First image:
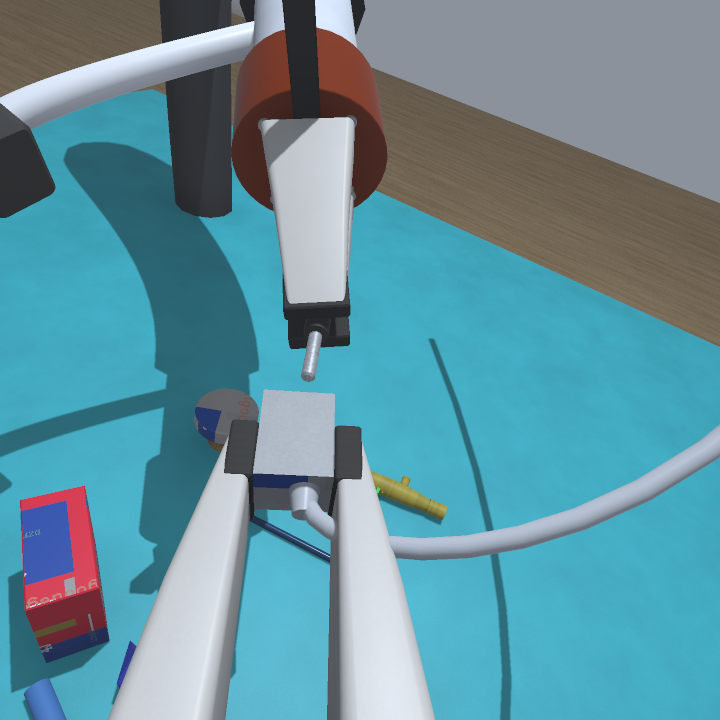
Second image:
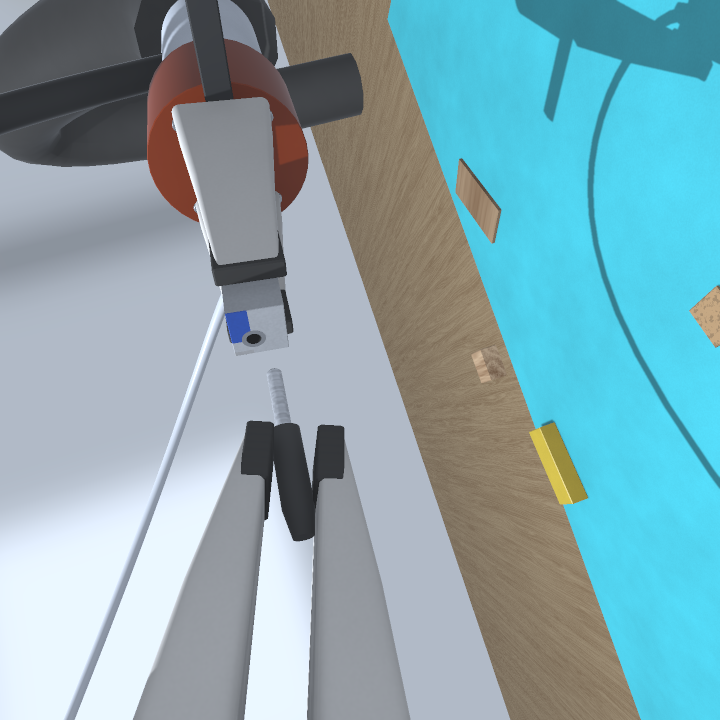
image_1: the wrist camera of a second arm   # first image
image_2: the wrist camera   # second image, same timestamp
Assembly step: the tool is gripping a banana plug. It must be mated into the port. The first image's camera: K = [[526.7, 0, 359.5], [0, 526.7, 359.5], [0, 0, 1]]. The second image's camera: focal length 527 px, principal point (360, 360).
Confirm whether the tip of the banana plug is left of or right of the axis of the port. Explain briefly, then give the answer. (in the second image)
Tip at (273, 371), port at (253, 338)
Gap along the axis ≈ 13.3 mm
Pushed straight in, it lands at (267, 335)
Its miss has a component of 13.6 px right
Scale that way ≈ 3.6 px/mm
Offset = 13.6 / 3.6 = 3.8 mm
So: right

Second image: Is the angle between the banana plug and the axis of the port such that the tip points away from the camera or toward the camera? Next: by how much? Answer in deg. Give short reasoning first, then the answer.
If it were straight, the banana plug would be seen about 51° from end-on
It's seen about 56° from end-on
Its back end leans 56 - 51 = 5° away from the camera, so its tip points toward the camera
So: toward, 5°
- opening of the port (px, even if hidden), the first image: (308, 407)
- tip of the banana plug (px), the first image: (307, 378)
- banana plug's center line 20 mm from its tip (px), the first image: (316, 330)
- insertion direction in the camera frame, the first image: [0.03, 0.72, -0.70]
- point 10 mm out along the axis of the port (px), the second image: (258, 365)
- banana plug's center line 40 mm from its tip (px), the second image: (300, 516)
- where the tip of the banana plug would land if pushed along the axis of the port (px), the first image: (305, 416)
